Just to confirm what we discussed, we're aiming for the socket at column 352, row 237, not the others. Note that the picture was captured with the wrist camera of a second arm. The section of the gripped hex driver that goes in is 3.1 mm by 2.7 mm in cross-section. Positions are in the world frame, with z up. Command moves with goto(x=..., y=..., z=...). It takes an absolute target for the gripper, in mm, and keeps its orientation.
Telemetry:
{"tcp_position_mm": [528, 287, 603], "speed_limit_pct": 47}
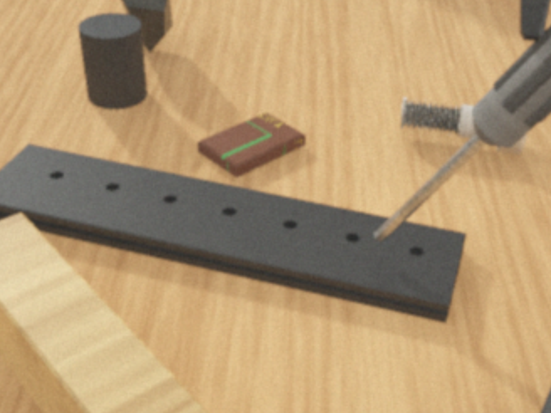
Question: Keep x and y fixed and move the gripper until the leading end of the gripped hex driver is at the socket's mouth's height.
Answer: goto(x=528, y=287, z=598)
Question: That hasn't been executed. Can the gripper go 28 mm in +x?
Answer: goto(x=556, y=287, z=603)
